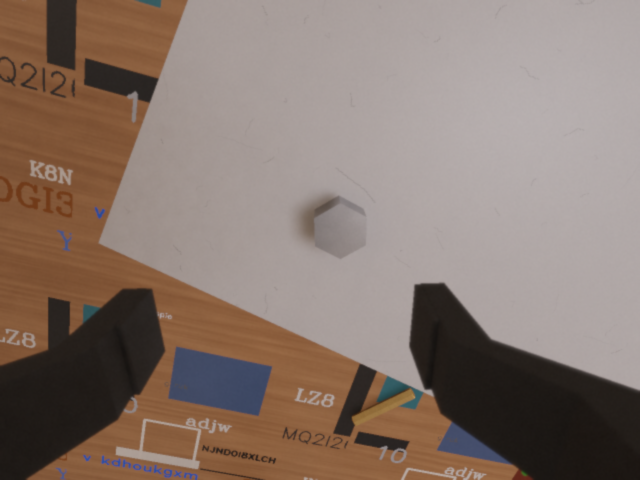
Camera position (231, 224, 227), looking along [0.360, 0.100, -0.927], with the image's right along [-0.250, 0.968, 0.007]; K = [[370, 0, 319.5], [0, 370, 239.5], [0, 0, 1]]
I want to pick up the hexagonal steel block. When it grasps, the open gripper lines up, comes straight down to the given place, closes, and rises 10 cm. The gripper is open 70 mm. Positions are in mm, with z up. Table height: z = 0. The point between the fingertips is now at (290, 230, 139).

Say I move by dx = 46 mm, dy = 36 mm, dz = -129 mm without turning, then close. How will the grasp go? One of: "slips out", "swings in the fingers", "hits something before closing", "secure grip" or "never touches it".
never touches it
